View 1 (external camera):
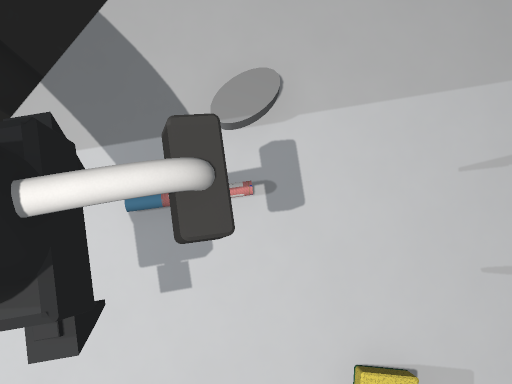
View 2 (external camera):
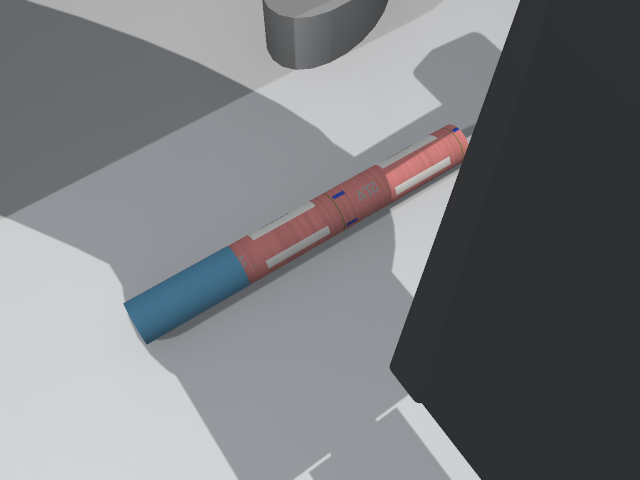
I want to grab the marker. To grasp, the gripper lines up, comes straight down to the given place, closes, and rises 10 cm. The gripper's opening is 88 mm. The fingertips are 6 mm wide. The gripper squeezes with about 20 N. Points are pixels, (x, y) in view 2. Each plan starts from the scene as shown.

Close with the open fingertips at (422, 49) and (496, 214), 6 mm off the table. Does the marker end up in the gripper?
No.

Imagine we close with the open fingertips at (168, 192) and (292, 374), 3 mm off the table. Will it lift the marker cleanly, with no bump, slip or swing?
Yes.

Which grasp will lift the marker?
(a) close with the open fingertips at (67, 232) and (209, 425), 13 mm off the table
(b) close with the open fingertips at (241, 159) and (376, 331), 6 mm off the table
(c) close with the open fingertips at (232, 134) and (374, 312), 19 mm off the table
(b)

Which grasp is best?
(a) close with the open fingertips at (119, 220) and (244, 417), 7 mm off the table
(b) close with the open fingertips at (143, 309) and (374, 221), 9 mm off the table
(a)
